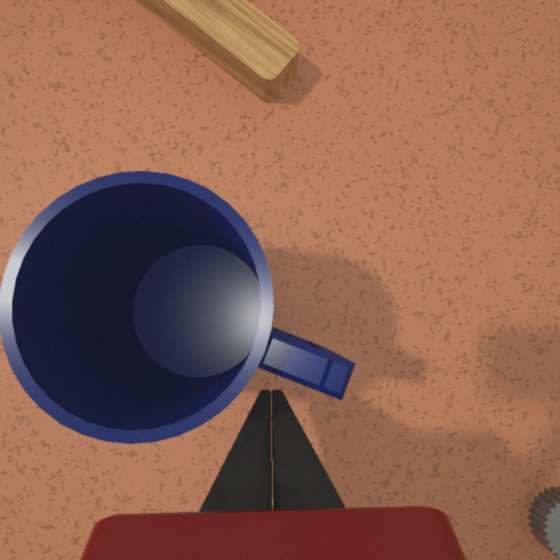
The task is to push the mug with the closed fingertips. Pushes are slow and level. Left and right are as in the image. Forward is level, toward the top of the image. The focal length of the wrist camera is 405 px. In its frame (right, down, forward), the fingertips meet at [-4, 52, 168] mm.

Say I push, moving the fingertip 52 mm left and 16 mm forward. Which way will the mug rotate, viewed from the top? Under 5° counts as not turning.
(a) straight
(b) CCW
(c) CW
c

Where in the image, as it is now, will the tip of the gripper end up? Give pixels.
[146, 365]

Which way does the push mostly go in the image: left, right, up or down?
left

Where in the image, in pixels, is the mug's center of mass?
[196, 313]

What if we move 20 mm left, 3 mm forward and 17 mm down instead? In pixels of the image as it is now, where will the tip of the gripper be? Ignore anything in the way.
[226, 389]

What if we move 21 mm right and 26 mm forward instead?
[321, 342]

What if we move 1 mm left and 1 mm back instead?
[267, 407]

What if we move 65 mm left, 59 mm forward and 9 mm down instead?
[125, 266]

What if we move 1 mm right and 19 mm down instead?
[273, 396]

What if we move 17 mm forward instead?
[271, 363]

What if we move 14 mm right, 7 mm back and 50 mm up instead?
[318, 467]
